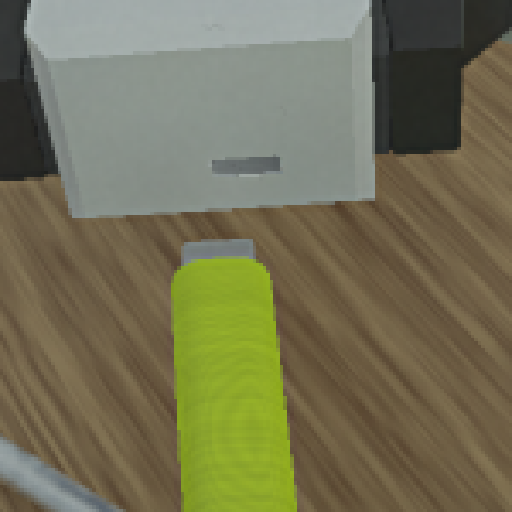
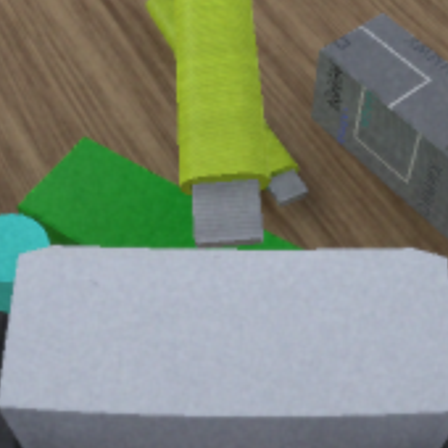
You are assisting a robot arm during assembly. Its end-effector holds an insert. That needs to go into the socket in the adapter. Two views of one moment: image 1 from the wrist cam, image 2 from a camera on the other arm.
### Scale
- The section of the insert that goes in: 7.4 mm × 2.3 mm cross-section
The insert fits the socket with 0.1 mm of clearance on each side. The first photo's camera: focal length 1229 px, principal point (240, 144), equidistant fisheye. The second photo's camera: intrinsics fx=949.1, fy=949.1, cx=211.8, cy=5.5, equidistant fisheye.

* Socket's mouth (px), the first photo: (246, 166)
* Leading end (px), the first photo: (218, 249)
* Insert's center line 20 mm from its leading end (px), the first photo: (228, 369)
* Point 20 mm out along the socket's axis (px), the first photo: (248, 305)
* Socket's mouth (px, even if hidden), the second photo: (196, 329)
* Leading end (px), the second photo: (229, 243)
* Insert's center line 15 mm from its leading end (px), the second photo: (220, 117)
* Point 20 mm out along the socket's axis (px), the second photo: (201, 167)
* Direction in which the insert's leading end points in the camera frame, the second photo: [0.06, 0.86, -0.51]
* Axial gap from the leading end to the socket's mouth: 0.011 m
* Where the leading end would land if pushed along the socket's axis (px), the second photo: (228, 335)
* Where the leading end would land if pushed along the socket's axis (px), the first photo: (218, 177)
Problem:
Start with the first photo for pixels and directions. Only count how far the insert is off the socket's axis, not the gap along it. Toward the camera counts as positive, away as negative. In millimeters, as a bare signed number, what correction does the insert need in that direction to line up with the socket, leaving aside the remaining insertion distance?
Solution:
2
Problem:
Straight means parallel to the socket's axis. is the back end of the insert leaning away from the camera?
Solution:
no
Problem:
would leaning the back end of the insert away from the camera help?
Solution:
yes
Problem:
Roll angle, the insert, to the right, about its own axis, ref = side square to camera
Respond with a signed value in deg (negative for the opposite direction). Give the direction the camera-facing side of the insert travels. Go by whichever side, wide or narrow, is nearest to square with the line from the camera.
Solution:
+1.5
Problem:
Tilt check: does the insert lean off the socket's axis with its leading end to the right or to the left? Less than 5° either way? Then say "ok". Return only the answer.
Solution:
ok
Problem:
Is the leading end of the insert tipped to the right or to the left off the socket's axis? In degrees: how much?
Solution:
3.2° left
